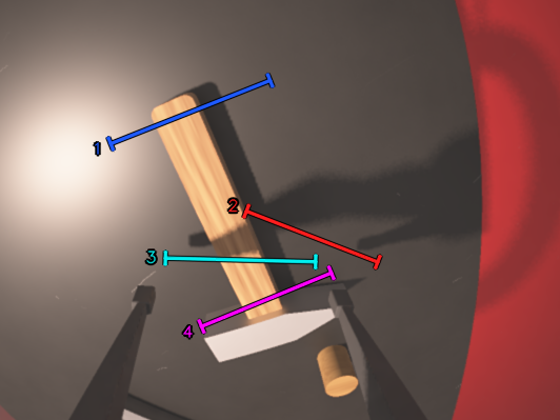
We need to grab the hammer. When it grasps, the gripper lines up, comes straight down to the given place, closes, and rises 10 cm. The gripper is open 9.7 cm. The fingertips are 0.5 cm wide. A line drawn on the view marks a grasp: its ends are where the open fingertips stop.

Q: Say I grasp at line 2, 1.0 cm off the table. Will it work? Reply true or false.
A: false
